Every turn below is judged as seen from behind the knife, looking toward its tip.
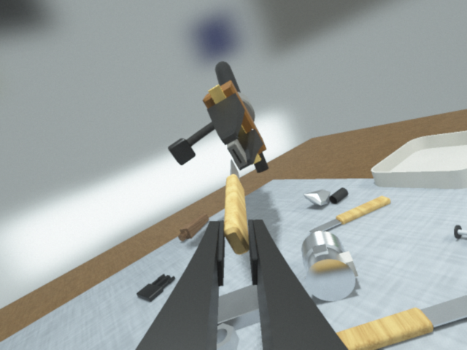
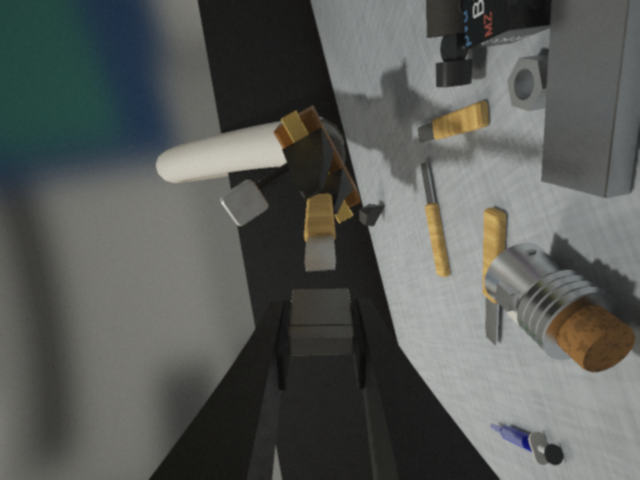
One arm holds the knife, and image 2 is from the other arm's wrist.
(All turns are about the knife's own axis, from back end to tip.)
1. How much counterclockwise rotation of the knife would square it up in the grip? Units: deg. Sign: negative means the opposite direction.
-24.5

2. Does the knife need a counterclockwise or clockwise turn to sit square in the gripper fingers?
clockwise
